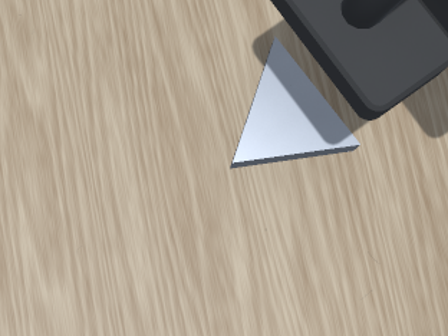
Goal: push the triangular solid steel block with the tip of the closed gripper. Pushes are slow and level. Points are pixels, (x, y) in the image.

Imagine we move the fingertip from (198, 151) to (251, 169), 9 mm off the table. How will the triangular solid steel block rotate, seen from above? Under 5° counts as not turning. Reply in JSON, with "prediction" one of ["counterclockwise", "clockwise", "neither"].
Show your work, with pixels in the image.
In the image, it goes mostly right.
The center of mass is at (287, 117).
The push's line passes below the center of mass.
Pushing right, below the center of mass, turns it counterclockwise.
Answer: {"prediction": "counterclockwise"}
